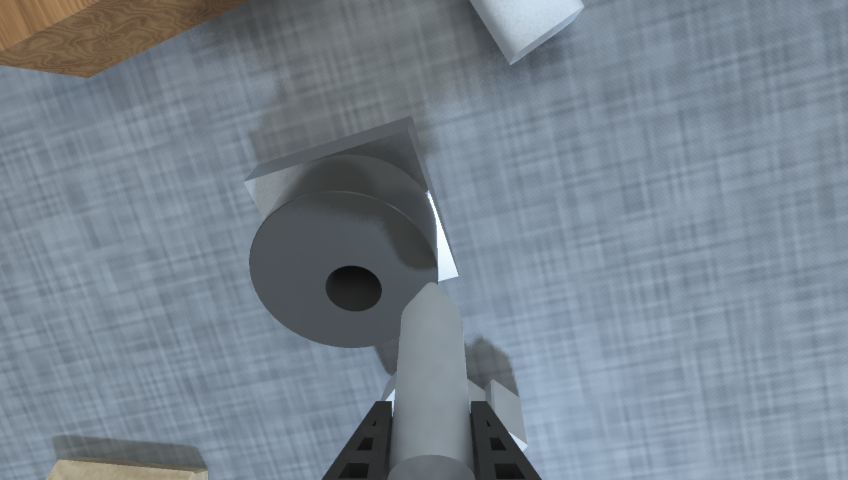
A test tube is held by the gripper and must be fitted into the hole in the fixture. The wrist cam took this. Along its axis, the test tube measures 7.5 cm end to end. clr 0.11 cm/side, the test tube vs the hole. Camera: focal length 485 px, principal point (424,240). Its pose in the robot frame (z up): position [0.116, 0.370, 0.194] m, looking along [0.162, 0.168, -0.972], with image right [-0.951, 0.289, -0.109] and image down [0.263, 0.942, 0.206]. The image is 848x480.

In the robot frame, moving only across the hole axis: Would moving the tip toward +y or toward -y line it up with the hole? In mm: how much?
-y, 1 mm

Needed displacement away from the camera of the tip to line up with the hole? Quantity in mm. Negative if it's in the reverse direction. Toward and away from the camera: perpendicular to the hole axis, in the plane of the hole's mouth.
13

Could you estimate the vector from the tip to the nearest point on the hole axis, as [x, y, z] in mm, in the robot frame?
[31.6, -0.6, 0.2]

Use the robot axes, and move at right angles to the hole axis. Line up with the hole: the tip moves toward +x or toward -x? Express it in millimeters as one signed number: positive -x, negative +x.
-32

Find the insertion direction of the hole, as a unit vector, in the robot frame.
[0.00, -0.32, -0.95]

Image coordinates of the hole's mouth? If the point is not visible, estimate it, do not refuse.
(353,289)

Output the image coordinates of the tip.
(431,287)

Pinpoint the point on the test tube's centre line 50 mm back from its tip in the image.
(431,396)

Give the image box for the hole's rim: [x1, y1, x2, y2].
[325, 265, 381, 311]

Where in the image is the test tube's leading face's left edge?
(424,287)

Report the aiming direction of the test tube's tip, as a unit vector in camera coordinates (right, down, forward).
[0.01, -0.50, 0.87]

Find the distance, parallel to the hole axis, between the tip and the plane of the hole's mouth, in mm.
12 mm

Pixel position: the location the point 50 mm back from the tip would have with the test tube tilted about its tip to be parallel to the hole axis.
(432,396)

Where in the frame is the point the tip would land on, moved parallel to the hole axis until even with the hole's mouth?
(431,269)
